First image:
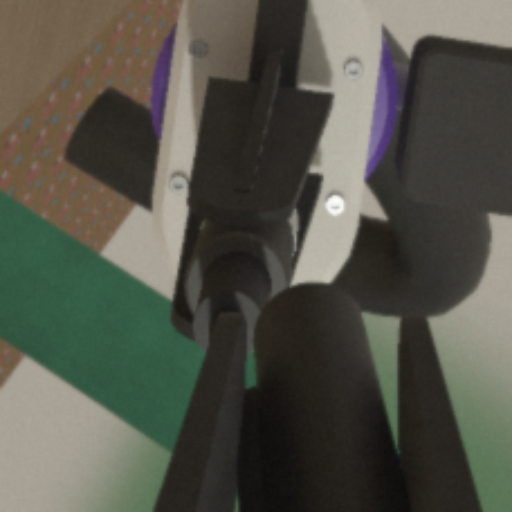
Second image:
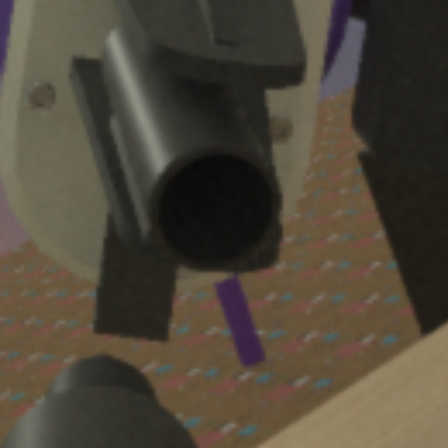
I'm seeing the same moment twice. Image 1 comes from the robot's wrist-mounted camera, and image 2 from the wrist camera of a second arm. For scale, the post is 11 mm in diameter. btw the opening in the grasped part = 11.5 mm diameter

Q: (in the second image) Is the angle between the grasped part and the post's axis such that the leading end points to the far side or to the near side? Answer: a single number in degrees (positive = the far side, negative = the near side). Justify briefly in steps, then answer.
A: Leading end at [215, 209]
30 mm back along its center line: [166, 90]
If it were straight, that would be at [199, 127]
The difference has a component of 41.5 px to the near side
At about 8.45 px/mm, that's 41.5 / 8.45 = 4.9 mm
Its tail end leans asin(4.9 / 30) = 9° that way, so its leading end points to the far side
Answer: 9

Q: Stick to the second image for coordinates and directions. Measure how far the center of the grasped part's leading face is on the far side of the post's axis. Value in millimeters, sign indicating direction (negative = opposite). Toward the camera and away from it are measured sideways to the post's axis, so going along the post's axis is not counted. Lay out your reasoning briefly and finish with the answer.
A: The second image: leading end at [215, 209], post at [102, 372]
The first image: leading end at [308, 332], post at [220, 356]
Let g be the gap along the axis, d the offset away from the second image's camera, and s the offset to the right in the second image
s ≈ 11.7 mm
In the second image it looks 14.7 mm out along the axis: 0.4 g - 0.91 d + 0.1 s = 14.7
In the first image it looks -4.5 mm out along the axis: 0.47 g - 0.01 d - 0.88 s = -4.5
Solving: g = 12.1 mm, d = -9.5 mm
Answer: -9.5

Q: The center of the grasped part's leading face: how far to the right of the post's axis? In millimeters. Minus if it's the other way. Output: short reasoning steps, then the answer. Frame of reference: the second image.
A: Leading end at [215, 209], post at [102, 372]
Gap along the axis ≈ 12.2 mm
Pushed straight on, it lands at [225, 253]
Its miss has a component of 131.6 px right
Scale that way ≈ 11.22 px/mm
Offset = 131.6 / 11.22 = 11.7 mm
Answer: 11.7
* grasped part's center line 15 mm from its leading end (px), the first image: [323, 423]
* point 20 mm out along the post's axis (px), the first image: [199, 450]
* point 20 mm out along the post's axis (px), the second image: [104, 287]
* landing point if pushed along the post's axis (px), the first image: [311, 286]

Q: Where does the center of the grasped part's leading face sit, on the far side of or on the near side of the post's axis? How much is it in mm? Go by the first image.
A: 10.8 mm to the near side
